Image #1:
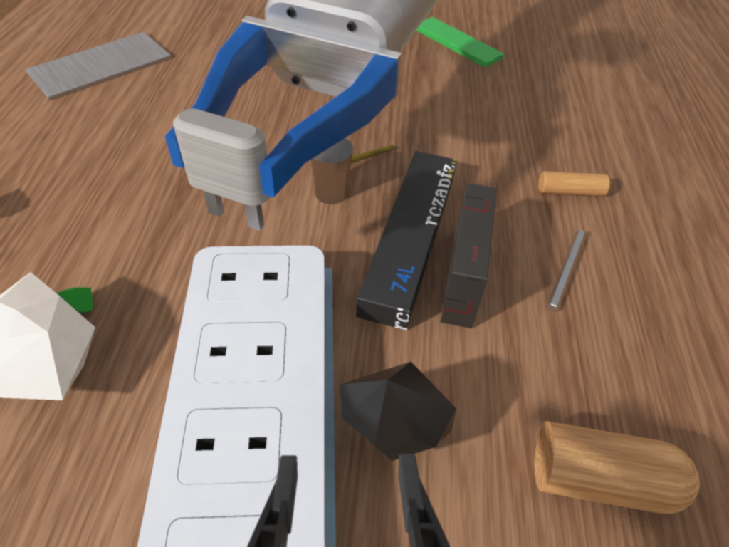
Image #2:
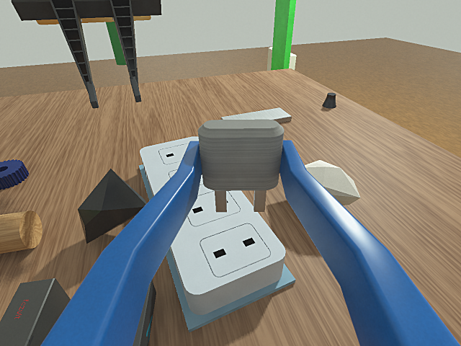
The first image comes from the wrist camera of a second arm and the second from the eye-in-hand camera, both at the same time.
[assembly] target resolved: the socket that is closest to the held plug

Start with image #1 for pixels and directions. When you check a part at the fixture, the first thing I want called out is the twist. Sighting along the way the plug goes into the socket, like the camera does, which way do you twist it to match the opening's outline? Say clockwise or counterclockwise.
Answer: counterclockwise

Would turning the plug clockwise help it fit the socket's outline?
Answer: No.

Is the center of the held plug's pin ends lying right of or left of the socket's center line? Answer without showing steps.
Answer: Left

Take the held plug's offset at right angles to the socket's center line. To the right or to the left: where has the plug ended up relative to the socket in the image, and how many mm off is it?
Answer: To the left, 1.1 mm

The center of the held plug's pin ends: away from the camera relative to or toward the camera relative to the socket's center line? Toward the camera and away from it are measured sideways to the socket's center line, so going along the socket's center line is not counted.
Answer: Away

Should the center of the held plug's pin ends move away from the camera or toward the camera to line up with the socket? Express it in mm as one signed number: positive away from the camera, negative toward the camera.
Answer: -4.5

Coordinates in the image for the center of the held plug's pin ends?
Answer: [236, 219]

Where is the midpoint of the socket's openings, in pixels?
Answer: [249, 276]

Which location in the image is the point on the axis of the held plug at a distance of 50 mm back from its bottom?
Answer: [219, 133]

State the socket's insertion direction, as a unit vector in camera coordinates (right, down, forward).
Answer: [-0.03, 0.64, 0.77]

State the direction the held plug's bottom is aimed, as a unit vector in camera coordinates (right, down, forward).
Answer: [-0.03, 0.64, 0.77]

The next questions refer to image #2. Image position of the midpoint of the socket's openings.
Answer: [234, 247]

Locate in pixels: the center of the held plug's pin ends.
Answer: [240, 210]

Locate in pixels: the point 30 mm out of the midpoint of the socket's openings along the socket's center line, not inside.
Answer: [234, 216]

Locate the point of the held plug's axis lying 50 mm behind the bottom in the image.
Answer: [240, 133]

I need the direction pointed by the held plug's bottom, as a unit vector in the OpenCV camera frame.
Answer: [0.02, 0.81, 0.59]

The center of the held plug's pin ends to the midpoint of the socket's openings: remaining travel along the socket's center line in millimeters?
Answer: 37.9 mm

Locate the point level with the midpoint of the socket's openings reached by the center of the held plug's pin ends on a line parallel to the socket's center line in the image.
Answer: [239, 251]

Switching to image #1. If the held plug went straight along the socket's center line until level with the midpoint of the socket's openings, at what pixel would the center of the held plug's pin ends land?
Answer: [246, 270]

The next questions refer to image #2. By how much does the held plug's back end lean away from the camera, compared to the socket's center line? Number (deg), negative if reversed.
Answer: 0
